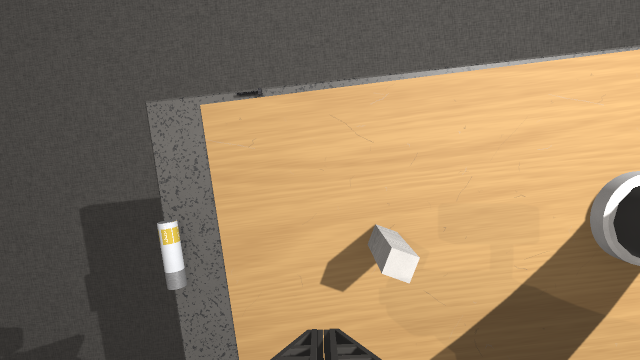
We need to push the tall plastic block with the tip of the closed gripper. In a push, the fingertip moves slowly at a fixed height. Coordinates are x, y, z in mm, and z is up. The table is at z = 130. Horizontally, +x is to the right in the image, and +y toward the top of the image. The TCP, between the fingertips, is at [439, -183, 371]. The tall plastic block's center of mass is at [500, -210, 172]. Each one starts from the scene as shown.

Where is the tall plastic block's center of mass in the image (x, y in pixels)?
[390, 250]

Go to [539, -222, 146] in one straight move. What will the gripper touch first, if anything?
The tall plastic block

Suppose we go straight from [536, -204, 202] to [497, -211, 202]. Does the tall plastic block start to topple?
Yes.

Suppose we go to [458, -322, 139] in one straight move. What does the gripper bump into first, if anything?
Nothing

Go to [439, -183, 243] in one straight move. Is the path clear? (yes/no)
yes
